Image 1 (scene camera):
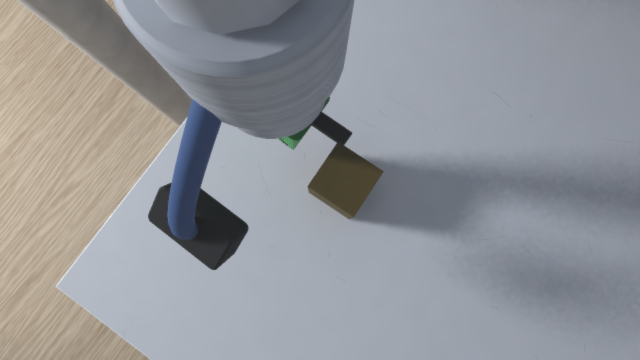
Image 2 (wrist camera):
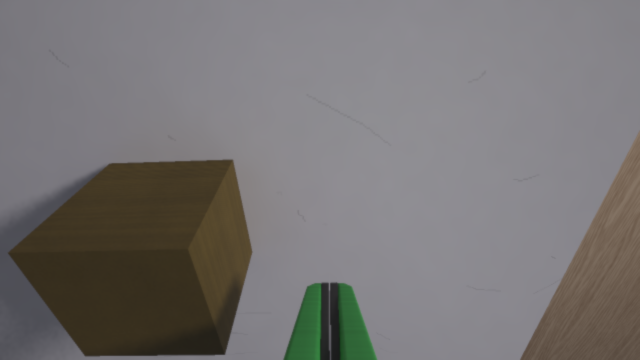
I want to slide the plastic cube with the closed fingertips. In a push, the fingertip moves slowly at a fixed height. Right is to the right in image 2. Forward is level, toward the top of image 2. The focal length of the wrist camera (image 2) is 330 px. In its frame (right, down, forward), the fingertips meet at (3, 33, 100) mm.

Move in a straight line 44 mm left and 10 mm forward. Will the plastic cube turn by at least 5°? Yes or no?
Yes

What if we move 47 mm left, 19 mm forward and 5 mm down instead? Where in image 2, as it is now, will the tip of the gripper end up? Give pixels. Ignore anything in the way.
(166, 228)

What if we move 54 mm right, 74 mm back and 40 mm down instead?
(431, 323)

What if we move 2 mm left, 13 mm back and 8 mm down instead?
(324, 296)

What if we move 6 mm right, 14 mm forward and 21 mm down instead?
(347, 210)

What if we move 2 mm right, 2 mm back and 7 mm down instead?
(336, 275)
